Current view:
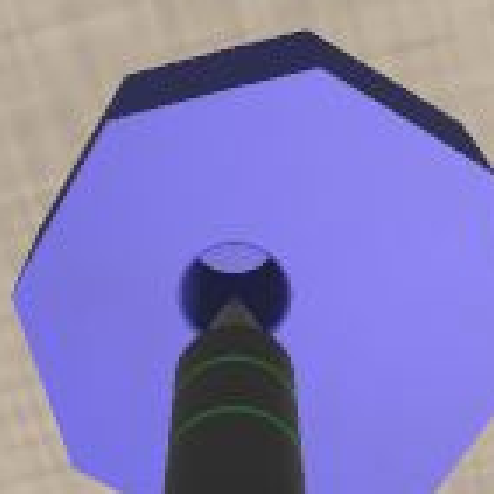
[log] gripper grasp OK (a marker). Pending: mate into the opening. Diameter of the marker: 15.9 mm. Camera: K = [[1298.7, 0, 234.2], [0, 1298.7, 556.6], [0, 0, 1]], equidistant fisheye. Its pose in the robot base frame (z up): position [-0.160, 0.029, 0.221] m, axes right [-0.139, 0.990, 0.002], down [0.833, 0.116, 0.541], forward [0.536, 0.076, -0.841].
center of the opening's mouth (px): x=234, y=296
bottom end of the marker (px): x=234, y=301
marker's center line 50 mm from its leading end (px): x=234, y=457
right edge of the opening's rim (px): x=287, y=296
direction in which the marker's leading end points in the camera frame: [0.00, -0.54, 0.84]
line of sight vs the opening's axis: 21°
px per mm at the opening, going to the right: 6.5
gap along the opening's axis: 2.2 mm
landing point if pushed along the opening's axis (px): x=234, y=295
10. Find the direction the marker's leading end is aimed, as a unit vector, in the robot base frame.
[0.00, 0.00, -1.00]
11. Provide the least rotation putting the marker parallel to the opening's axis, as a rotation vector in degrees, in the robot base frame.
[0, 0, 0]
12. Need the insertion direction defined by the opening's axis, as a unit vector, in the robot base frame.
[0.00, 0.00, -1.00]
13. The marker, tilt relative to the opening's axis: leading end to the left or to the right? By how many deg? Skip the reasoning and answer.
0°
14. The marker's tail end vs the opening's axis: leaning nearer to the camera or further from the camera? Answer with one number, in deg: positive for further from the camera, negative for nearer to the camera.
0
